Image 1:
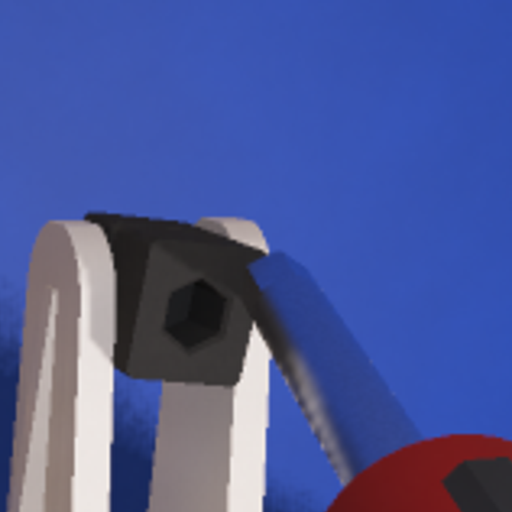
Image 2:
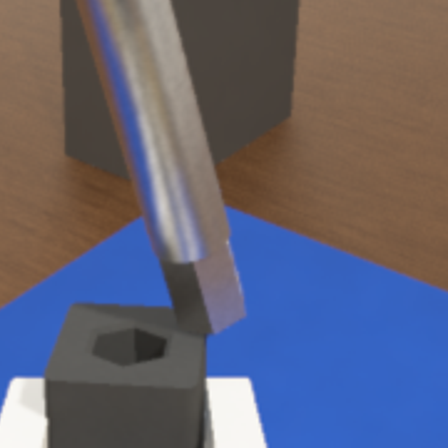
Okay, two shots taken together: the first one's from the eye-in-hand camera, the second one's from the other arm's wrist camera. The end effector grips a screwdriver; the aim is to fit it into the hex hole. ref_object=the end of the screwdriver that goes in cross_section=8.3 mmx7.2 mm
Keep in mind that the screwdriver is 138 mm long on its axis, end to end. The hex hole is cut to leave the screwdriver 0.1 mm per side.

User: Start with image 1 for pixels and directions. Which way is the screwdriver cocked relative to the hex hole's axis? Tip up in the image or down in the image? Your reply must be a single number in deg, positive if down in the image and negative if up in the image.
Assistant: -13.0
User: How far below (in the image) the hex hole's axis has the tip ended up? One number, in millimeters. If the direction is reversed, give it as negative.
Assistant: -6.9
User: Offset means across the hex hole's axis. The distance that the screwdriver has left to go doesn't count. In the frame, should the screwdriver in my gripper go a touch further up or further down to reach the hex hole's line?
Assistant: down
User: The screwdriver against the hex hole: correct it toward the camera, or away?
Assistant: toward the camera
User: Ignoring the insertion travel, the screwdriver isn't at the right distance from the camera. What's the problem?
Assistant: It's too far from the camera.
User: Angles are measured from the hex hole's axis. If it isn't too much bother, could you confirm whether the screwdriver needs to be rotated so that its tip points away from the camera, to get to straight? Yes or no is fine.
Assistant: No
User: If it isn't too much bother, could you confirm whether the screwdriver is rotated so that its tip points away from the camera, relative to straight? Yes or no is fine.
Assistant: Yes
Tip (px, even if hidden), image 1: (272, 282)
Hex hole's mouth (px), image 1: (196, 314)
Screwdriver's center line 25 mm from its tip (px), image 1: (319, 359)
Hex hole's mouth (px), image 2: (129, 342)
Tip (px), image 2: (212, 314)
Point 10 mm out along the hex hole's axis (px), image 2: (128, 255)
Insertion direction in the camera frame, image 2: [0.00, 0.93, 0.36]
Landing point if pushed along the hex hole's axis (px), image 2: (212, 324)
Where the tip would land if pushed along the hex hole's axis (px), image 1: (268, 280)
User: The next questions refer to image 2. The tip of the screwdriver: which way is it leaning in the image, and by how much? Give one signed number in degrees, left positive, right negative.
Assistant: -14.0°
